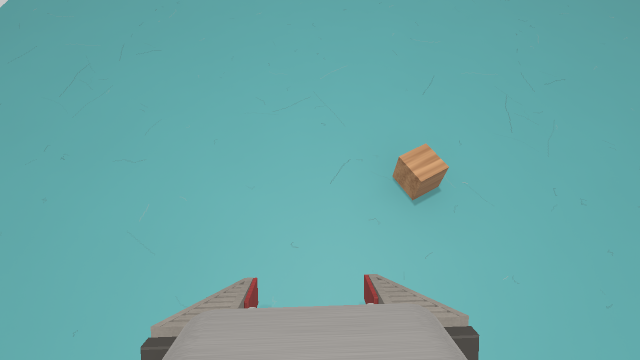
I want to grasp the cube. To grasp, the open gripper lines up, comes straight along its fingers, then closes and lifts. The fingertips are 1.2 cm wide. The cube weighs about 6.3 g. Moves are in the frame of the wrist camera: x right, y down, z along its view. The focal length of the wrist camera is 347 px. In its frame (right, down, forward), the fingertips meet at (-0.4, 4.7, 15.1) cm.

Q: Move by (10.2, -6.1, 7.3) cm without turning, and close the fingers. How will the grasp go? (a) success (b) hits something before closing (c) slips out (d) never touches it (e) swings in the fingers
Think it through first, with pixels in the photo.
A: Open fingertips: (436, 158) and (506, 157)
Their height above the table: 1.6 cm
Way in: a finger hits the cube at (440, 169).
Answer: b

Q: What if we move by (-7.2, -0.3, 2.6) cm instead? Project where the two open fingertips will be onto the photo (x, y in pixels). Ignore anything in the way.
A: (125, 268) and (217, 266)

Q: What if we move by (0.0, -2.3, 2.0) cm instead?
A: (265, 229) and (358, 227)

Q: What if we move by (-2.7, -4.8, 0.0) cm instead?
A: (194, 179) and (301, 177)

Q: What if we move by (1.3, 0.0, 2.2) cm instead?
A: (292, 275) and (384, 273)

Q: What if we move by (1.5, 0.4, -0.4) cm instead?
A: (291, 302) and (400, 298)

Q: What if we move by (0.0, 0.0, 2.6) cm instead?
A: (267, 273) and (357, 271)

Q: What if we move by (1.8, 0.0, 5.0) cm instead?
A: (305, 262) and (384, 260)
